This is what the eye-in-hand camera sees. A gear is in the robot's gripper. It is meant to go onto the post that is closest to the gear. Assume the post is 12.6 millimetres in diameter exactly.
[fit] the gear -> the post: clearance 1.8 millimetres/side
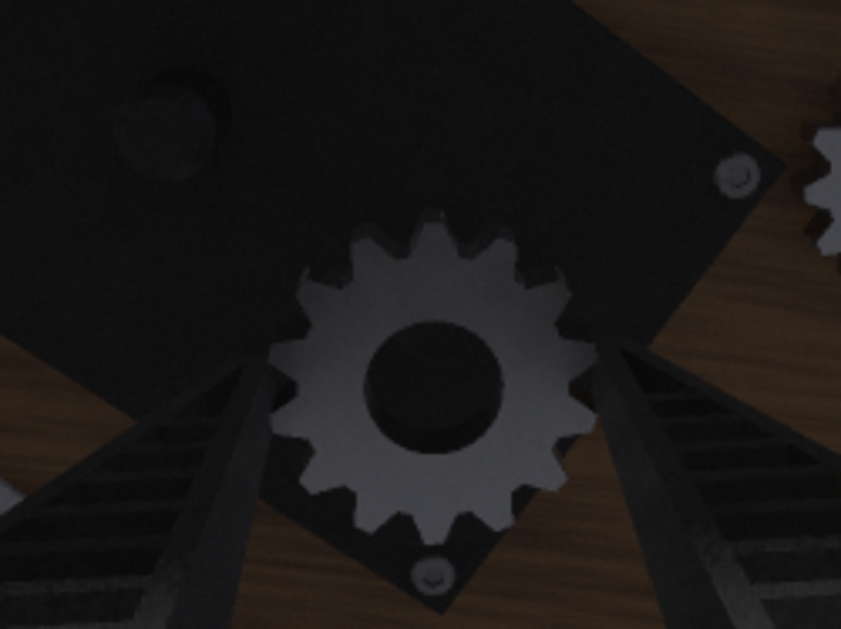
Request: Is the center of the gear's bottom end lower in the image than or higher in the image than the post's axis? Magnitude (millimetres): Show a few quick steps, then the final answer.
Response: Leading end at x=433, y=366, post at x=440, y=324
Gap along the axis ≈ 16.9 mm
Pushed straight on, it lands at x=431, y=331
Its miss has a component of 6.3 px toward the bottom of the picture
Scale that way ≈ 7.38 px/mm
Offset = 6.3 / 7.38 = 0.9 mm
Answer: Lower, 0.9 mm
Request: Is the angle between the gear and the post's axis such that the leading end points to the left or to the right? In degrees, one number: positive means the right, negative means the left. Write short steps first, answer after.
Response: Leading end at x=433, y=366
10 mm back along its center line: x=434, y=389
If it were straight, that would be at x=434, y=389
The difference has a component of 0.0 px to the right
At about 8.65 px/mm, that's 0.0 / 8.65 = 0.0 mm
Its tail end leans asin(0.0 / 10) = 0° that way
Answer: 0
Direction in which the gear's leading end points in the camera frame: [-0.08, -0.28, 0.96]
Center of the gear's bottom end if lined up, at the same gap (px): x=443, y=359
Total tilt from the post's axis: 0°
